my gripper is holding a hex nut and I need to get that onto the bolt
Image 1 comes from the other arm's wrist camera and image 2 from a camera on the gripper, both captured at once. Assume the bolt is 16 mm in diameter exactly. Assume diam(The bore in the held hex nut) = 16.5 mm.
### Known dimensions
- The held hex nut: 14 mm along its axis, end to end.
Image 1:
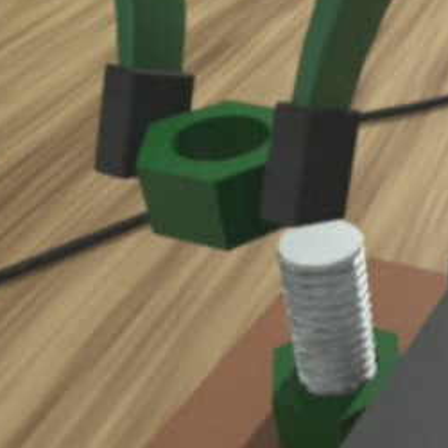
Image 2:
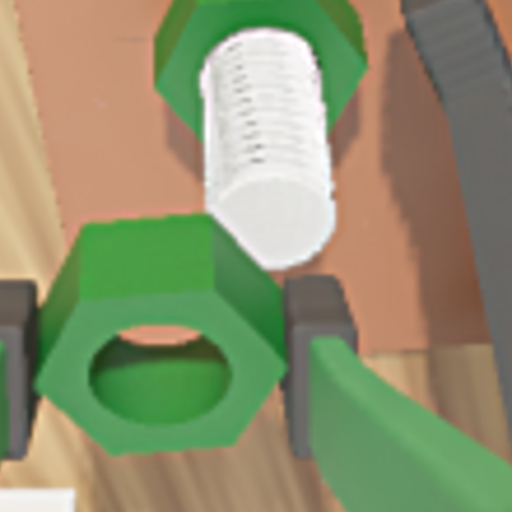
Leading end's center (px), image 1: (233, 204)
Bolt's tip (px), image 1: (319, 241)
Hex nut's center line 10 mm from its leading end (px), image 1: (224, 155)
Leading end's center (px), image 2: (159, 296)
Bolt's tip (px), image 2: (271, 224)
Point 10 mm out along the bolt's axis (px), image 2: (275, 279)
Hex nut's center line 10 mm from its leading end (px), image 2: (159, 354)
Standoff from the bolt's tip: 7 mm
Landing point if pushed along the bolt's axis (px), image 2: (160, 256)
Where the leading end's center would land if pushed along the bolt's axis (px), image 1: (240, 237)
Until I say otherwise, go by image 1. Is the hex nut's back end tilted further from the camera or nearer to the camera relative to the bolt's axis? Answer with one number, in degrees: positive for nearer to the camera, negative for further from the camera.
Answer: -0.1
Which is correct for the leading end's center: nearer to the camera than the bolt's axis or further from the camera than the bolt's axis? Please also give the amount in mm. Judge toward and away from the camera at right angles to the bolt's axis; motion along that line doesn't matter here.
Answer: Further, 6 mm
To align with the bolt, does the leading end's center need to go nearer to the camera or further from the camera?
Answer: Nearer
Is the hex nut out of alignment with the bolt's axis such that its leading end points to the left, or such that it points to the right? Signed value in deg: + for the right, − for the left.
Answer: -0.6
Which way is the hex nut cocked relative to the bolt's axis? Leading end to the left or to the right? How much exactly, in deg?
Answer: Left, 0.6 degrees
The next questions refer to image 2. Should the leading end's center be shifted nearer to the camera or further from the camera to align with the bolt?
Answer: Nearer
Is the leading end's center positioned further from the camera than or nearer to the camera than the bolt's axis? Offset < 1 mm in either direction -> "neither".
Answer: Further
